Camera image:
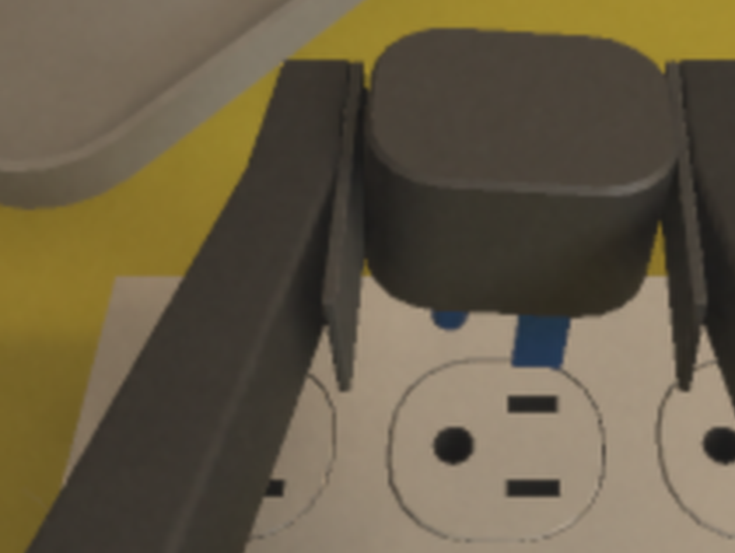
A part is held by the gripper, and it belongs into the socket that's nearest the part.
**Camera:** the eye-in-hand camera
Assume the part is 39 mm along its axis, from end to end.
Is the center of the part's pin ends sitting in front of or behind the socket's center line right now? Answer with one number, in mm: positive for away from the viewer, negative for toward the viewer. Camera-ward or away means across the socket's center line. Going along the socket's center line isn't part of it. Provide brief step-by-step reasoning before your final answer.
Leading end at [495, 319], socket at [496, 445]
Gap along the axis ≈ 25.1 mm
Pushed straight in, it lands at [497, 419]
Its miss has a component of 26.3 px away from the viewer
Scale that way ≈ 6.52 px/mm
Offset = 26.3 / 6.52 = 4.0 mm
Answer: 4.0
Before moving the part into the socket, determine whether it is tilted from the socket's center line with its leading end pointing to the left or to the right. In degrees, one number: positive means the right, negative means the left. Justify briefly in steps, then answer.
Leading end at [495, 319]
30 mm back along its center line: [515, 161]
If it were straight, that would be at [492, 168]
The difference has a component of 23.4 px to the right
At about 8.99 px/mm, that's 23.4 / 8.99 = 2.6 mm
Its rear end leans asin(2.6 / 30) = 5° that way, so its leading end points to the left
Answer: -5
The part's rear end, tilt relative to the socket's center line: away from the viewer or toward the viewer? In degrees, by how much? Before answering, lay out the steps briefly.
Leading end at [495, 319]
30 mm back along its center line: [515, 161]
If it were straight, that would be at [492, 168]
The difference has a component of 6.8 px away from the viewer
At about 6.92 px/mm, that's 6.8 / 6.92 = 1.0 mm
Its rear end leans asin(1.0 / 30) = 2° that way, so its leading end points toward the viewer
Answer: 2° away
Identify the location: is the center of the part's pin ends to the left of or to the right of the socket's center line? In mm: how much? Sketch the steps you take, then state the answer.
Leading end at [495, 319], socket at [496, 445]
Gap along the axis ≈ 25.1 mm
Pushed straight in, it lands at [497, 419]
Its miss has a component of 1.6 px to the right
Scale that way ≈ 7.14 px/mm
Offset = 1.6 / 7.14 = 0.2 mm
Answer: 0.2 mm right
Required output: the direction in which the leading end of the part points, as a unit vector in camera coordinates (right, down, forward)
[-0.09, 0.72, 0.69]
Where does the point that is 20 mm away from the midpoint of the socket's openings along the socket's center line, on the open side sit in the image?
[494, 368]
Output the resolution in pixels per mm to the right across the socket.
7.2
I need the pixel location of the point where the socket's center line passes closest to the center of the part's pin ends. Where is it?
[494, 347]
